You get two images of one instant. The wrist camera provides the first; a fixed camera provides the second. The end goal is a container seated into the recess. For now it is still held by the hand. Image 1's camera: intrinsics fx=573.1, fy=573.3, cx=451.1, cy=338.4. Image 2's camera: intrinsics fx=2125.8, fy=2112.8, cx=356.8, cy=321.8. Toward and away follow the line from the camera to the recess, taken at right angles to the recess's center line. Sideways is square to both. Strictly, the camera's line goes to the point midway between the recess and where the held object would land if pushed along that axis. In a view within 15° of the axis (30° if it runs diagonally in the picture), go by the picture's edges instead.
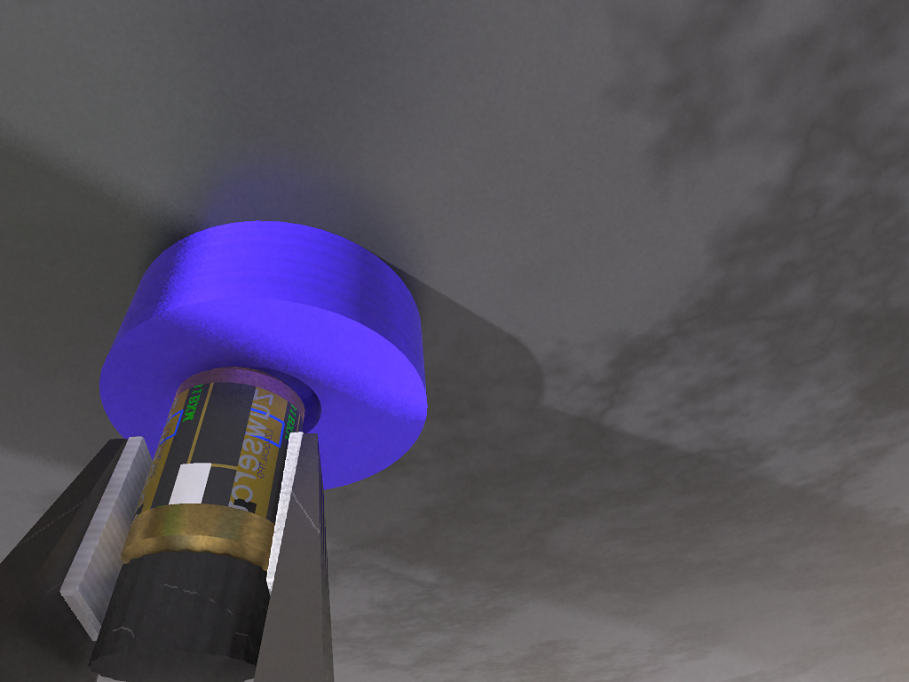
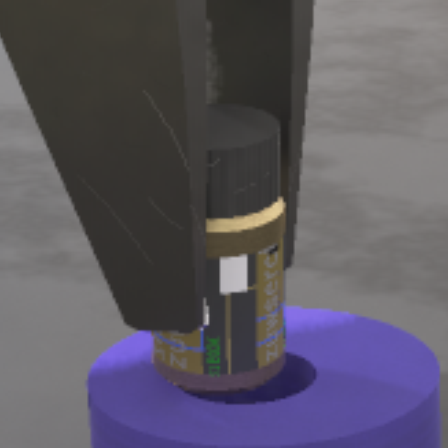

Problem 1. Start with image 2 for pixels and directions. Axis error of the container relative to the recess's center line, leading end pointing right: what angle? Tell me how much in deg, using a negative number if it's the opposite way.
-1
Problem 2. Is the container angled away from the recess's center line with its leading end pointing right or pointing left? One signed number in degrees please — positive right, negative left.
-1
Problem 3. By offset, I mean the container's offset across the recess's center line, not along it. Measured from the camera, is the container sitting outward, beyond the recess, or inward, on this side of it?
Outward
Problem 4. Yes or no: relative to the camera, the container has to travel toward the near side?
Yes
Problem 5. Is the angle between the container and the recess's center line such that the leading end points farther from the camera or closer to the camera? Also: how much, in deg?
4° farther
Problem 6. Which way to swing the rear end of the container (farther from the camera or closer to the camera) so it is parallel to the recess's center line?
Farther
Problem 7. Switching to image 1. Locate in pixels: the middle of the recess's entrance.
[257, 408]
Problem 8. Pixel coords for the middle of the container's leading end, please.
[244, 397]
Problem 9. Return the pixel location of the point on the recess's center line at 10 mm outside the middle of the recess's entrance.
[249, 452]
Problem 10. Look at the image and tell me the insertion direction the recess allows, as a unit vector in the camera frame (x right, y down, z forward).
[-0.09, -0.71, 0.70]
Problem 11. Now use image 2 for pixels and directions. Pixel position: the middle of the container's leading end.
[219, 370]
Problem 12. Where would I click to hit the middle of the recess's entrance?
[246, 375]
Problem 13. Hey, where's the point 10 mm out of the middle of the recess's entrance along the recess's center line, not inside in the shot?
[244, 321]
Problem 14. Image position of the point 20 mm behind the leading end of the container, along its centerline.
[217, 264]
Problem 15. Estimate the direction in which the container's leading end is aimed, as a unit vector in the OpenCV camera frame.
[-0.01, 0.90, 0.44]
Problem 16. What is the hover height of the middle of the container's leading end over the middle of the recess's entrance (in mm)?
0.8
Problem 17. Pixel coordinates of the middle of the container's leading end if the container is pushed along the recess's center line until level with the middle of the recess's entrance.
[219, 374]
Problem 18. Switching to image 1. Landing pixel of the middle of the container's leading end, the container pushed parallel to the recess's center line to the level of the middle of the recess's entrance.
[245, 394]
